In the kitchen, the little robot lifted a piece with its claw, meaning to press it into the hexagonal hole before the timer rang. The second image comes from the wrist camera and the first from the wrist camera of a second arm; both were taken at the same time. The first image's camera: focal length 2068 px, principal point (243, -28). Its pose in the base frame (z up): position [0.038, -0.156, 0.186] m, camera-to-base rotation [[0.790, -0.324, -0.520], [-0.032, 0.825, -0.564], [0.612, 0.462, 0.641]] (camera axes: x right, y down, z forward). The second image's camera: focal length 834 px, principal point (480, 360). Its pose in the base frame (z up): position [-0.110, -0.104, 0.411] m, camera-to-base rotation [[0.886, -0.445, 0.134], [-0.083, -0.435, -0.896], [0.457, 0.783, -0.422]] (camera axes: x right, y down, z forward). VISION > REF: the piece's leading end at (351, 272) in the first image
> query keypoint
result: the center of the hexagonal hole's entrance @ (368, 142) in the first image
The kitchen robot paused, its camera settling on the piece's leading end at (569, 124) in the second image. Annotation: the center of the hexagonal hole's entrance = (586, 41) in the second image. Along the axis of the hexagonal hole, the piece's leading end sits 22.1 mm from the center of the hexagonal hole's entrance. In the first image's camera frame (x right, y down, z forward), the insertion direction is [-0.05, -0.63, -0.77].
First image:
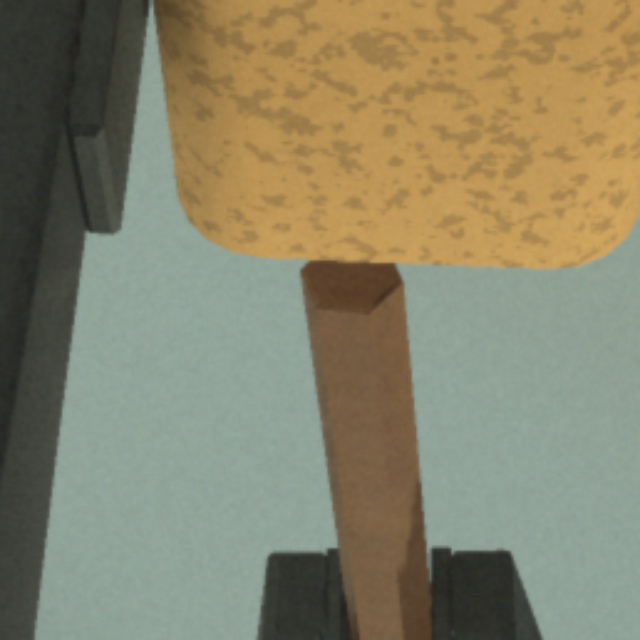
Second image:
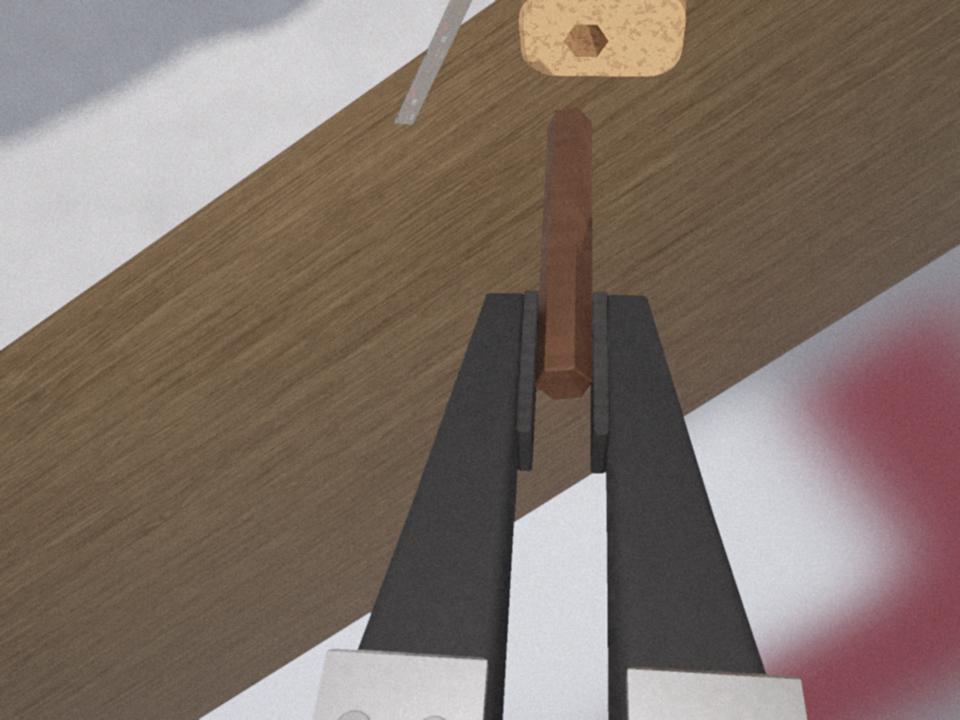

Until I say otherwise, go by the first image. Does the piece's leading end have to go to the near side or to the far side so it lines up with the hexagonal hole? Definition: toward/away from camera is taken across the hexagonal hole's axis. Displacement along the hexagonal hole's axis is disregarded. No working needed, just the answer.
Near side
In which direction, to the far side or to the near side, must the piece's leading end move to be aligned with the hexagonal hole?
Near side
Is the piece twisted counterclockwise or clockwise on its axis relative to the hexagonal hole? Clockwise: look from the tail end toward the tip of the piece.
Counterclockwise
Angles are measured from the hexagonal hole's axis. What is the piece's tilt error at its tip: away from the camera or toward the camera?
The tip is off by 9° away from the camera.
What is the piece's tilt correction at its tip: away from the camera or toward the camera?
The tip needs 9° toward the camera.
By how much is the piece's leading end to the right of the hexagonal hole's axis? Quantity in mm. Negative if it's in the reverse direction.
-1.4
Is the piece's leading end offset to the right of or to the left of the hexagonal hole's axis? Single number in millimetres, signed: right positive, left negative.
-1.4
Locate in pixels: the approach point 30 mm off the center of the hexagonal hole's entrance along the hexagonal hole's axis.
(368, 341)
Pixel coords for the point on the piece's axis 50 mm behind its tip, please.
(387, 596)
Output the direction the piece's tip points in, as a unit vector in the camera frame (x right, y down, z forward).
[-0.11, -0.74, -0.67]
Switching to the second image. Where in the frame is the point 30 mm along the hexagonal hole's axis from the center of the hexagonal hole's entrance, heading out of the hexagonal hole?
(573, 146)
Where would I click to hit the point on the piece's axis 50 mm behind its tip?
(565, 311)
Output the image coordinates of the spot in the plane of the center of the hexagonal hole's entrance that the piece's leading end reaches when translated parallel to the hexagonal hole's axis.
(578, 49)
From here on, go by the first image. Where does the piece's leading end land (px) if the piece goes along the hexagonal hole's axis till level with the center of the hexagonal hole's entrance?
(349, 120)
